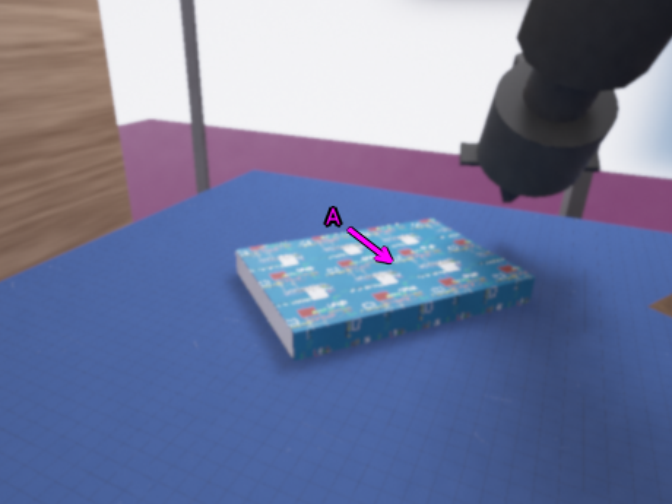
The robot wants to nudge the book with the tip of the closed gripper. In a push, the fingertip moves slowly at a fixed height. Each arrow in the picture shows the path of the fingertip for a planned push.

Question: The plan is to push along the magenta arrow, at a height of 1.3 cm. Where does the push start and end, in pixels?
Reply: From [349, 229] to [389, 260]

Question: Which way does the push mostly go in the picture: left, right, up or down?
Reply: right

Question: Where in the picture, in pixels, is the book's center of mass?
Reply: [377, 274]

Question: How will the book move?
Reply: It slides, and turns clockwise by about 15° (seen from above).
